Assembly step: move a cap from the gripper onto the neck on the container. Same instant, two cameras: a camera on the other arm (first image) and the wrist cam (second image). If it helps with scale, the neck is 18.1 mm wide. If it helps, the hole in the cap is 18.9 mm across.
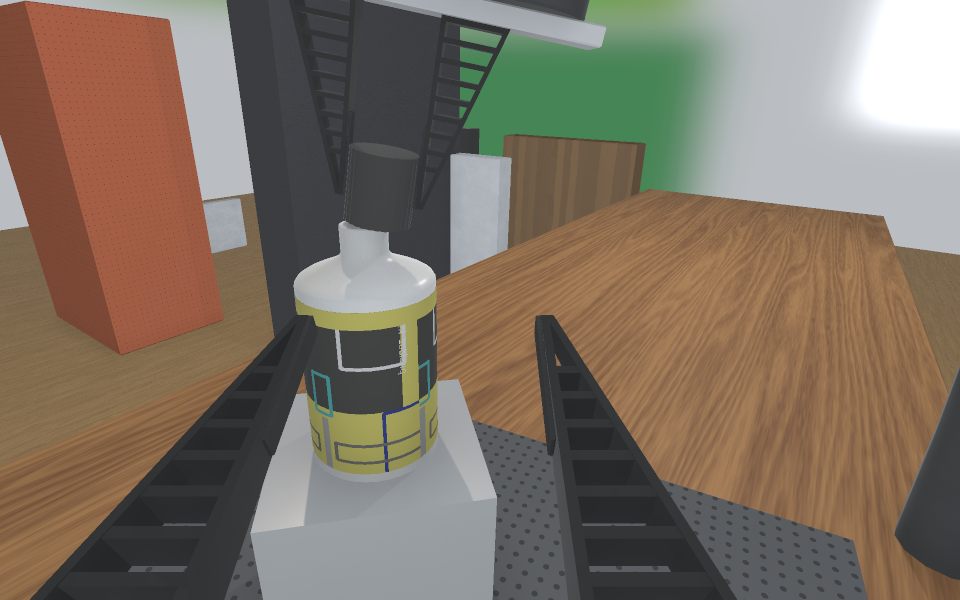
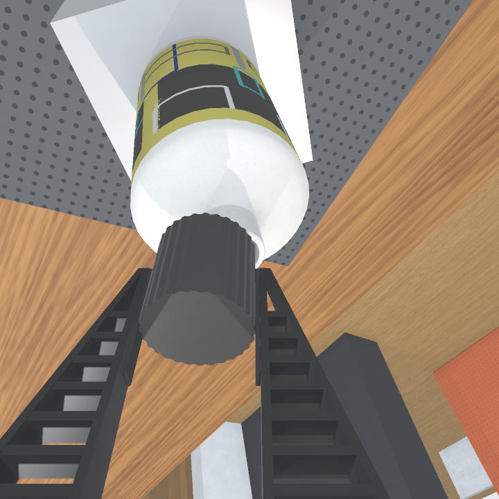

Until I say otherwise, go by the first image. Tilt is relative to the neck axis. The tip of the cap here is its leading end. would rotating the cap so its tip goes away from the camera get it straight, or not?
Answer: no

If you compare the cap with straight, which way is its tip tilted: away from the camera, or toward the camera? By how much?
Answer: Away from the camera, 5 degrees

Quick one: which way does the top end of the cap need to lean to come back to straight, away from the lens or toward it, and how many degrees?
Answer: Away from the lens, 5°

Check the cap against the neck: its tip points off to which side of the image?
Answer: Left

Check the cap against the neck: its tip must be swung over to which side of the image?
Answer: Right

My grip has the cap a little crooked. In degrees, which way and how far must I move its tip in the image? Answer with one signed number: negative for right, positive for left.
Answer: -9°

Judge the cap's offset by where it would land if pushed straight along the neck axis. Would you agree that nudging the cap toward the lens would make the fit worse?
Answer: Yes

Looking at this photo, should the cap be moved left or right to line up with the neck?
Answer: It should be moved left.

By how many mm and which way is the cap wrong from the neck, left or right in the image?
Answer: 5.2 mm right
